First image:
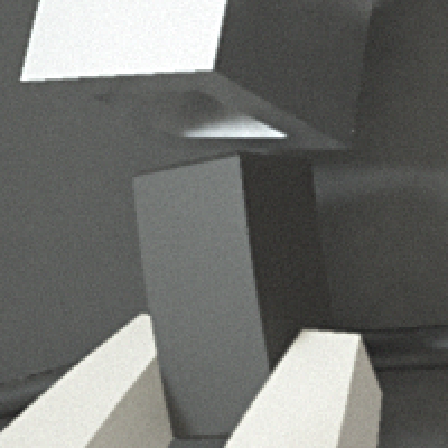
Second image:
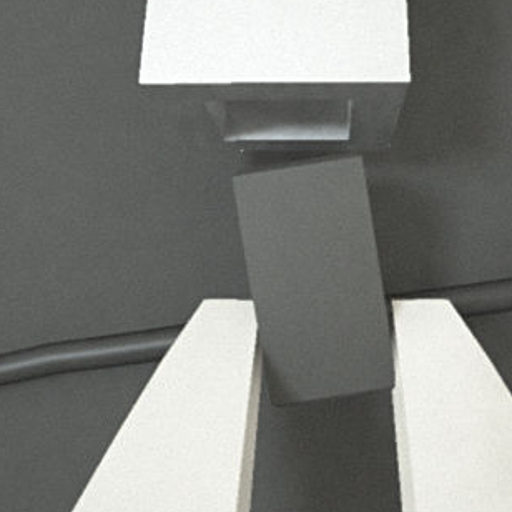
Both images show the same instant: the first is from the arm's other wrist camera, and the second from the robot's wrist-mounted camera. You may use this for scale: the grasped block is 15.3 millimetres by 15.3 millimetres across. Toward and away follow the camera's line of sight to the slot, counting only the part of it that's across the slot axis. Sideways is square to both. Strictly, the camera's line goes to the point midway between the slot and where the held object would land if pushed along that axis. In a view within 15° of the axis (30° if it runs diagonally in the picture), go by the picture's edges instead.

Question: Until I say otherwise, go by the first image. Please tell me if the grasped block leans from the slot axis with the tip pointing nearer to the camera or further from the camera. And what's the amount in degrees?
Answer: Nearer, 3.3°

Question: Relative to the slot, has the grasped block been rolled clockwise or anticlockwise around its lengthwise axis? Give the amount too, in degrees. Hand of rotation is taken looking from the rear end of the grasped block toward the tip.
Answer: Clockwise, 0.4°

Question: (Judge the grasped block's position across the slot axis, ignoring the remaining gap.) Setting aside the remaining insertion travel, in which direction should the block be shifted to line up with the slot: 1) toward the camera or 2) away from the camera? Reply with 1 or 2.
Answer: 1

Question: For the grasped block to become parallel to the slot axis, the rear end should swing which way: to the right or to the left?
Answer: Left

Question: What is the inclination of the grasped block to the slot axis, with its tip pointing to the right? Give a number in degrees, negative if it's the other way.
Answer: -14.4
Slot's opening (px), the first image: (187, 116)
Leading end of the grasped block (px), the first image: (223, 163)
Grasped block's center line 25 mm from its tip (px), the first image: (255, 388)
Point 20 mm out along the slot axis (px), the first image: (164, 302)
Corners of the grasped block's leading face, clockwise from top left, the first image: (139, 170), (236, 150), (303, 156), (211, 174)
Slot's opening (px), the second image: (281, 121)
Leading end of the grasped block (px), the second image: (297, 163)
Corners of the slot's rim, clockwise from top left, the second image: (202, 100), (351, 99), (348, 139), (224, 140)
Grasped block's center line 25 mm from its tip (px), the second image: (328, 353)
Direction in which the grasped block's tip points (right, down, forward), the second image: [-0.16, -0.99, 0.05]
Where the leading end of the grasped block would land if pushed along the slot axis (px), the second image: (297, 134)
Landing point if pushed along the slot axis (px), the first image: (227, 130)

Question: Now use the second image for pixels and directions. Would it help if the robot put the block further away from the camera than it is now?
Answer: No
